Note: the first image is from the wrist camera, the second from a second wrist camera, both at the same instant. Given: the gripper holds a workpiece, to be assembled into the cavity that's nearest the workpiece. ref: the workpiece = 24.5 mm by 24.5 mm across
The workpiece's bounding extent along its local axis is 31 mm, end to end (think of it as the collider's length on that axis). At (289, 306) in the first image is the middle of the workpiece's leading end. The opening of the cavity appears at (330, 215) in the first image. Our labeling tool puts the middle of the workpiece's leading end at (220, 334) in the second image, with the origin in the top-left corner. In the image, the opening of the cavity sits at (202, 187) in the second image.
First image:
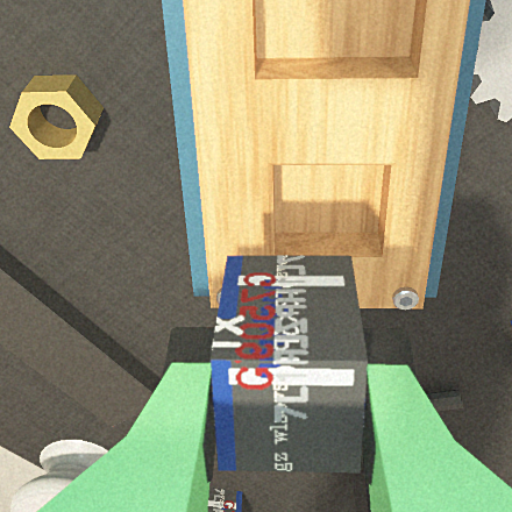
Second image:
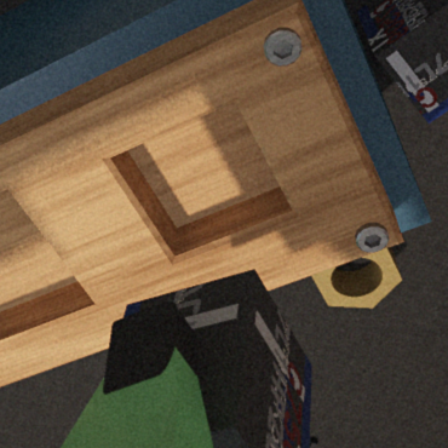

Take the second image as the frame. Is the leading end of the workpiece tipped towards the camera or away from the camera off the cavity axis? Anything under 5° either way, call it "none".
none

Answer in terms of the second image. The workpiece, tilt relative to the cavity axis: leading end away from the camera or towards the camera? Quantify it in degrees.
3.6° towards
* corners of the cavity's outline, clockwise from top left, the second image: (109, 160), (235, 104), (293, 213), (174, 259)
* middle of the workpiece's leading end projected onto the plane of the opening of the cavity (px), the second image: (220, 225)
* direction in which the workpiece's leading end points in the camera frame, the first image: [0.04, -0.45, 0.89]
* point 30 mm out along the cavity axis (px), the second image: (199, 281)
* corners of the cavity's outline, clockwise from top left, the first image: (272, 167), (392, 167), (382, 259), (274, 259)
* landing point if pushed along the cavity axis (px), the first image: (288, 212)

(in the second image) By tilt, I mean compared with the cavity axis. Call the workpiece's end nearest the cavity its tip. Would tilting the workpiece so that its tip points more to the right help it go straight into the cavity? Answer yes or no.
no

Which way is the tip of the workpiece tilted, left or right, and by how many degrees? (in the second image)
Right, 6.6 degrees

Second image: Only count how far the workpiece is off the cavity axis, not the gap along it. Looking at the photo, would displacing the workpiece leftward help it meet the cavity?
Yes

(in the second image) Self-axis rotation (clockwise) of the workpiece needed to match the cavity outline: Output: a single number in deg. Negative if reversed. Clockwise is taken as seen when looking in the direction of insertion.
0.0
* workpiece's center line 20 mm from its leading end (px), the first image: (288, 372)
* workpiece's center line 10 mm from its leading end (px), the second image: (213, 379)
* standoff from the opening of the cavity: 33 mm

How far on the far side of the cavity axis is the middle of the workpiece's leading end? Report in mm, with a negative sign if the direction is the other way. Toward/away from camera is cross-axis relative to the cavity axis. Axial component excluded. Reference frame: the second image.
9
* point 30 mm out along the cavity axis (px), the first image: (337, 299)

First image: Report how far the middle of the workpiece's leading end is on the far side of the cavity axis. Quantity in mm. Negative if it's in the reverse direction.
-2

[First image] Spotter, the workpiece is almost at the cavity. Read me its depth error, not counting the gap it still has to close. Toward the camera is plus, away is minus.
+2 mm
